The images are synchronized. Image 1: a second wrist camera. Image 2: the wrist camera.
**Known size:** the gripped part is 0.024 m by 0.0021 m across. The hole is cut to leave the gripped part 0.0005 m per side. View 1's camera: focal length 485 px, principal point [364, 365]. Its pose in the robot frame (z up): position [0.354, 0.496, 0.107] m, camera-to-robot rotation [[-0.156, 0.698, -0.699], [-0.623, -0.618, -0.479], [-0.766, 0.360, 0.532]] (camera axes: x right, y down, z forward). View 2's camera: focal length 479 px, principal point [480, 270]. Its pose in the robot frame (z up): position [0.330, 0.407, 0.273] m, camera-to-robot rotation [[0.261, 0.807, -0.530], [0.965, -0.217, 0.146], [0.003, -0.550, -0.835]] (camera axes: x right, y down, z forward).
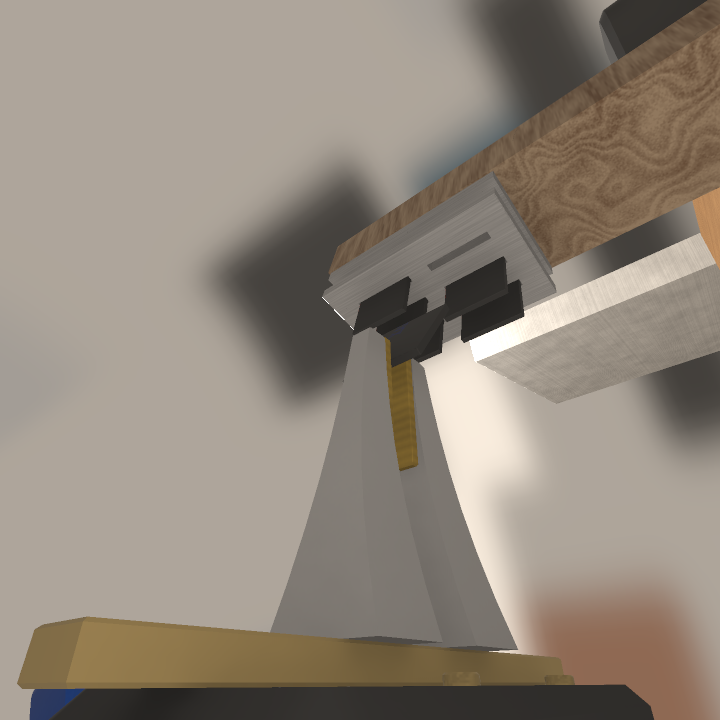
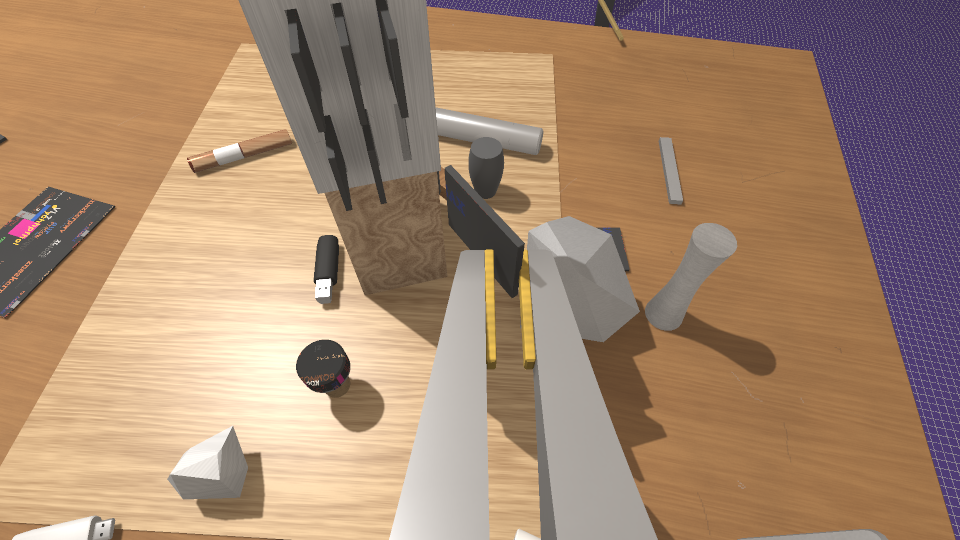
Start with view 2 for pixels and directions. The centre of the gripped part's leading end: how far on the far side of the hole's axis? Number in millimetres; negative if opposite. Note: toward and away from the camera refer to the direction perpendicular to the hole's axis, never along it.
-9
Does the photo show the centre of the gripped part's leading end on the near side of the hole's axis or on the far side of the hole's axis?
near side
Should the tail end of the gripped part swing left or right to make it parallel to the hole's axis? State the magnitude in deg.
left, 20°
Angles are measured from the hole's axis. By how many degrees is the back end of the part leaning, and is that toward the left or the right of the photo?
20°, toward the right.
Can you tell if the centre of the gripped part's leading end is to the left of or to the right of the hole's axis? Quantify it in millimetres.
right, 8 mm
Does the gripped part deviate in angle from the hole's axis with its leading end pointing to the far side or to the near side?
near side
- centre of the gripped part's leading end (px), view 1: [414, 322]
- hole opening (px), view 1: [458, 252]
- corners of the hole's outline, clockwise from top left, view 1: [426, 265], [486, 231], [491, 238], [431, 271]
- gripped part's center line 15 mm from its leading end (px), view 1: [399, 342]
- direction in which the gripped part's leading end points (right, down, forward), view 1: [0.36, -0.44, 0.82]
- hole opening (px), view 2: [403, 133]
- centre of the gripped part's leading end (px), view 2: [449, 196]
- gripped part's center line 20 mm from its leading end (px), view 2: [490, 242]
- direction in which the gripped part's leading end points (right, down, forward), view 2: [-0.58, -0.68, 0.44]
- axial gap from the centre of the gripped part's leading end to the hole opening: 41 mm
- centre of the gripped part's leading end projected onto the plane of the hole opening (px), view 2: [421, 106]
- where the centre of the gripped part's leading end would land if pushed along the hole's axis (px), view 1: [423, 250]
